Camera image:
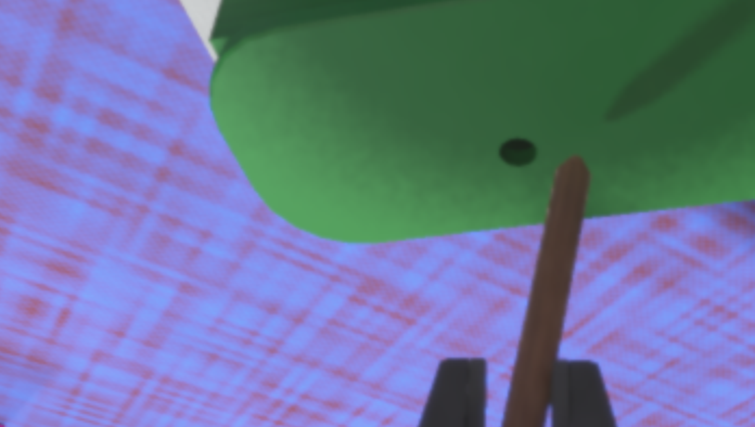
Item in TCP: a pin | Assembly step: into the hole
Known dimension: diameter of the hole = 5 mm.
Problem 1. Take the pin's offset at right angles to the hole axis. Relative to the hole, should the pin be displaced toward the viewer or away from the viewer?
Away from the viewer
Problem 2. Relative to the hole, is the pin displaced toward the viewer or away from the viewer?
Toward the viewer
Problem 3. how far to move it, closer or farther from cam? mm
farther, 1.5 mm
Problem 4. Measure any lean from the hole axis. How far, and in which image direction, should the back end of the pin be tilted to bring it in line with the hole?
9° to the right
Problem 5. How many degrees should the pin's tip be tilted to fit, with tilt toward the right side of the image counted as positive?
-9°
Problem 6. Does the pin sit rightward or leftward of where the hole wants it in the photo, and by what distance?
Rightward, 7.3 mm
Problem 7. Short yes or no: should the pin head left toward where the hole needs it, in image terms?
Yes
